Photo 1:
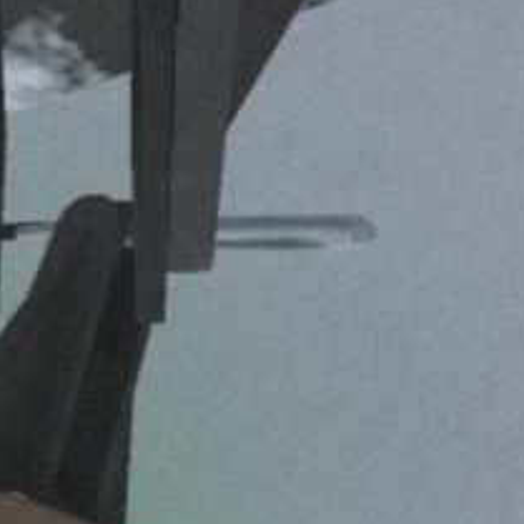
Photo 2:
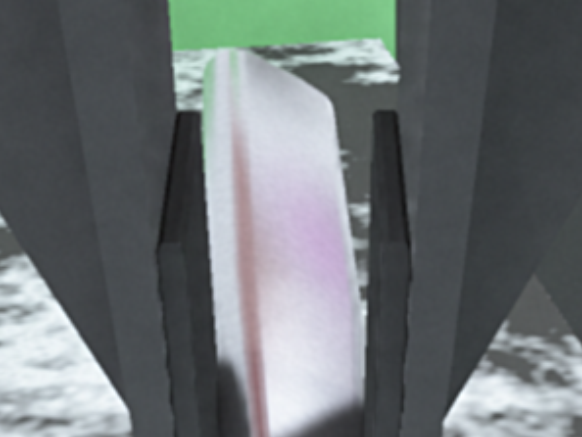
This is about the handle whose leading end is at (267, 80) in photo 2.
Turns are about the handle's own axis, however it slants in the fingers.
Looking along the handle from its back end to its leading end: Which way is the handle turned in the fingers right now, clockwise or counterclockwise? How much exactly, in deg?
Clockwise, 31.2 degrees

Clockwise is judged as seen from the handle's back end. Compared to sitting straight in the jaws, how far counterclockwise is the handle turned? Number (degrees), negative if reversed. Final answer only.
-31.2
